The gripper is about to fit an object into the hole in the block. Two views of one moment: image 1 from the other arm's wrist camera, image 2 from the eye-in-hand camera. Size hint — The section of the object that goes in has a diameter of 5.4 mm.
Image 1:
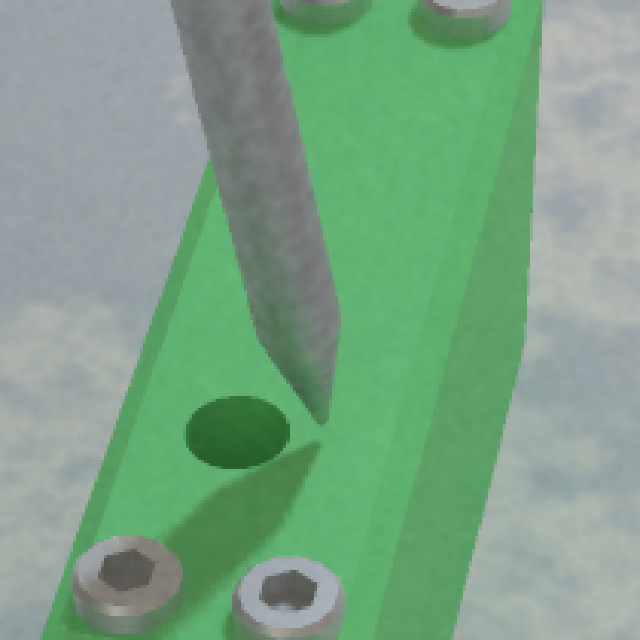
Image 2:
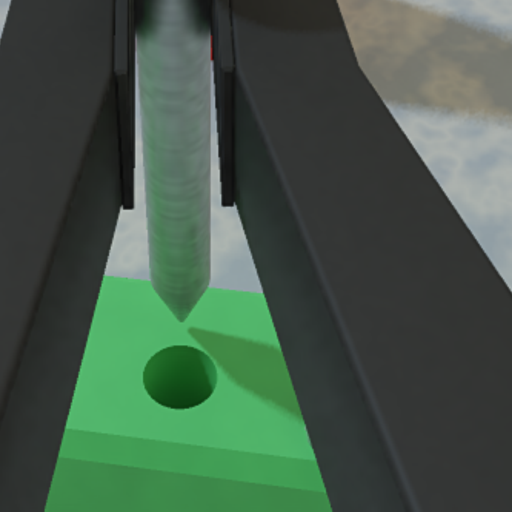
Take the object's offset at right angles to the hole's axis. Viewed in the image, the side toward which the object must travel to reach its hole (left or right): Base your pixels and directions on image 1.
Left
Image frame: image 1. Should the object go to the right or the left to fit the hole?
It should go to the left.
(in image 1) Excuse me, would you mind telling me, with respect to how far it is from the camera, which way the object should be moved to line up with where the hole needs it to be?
Farther from the camera
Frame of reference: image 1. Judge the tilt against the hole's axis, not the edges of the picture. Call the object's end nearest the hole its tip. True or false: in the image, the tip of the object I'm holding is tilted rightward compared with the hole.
True
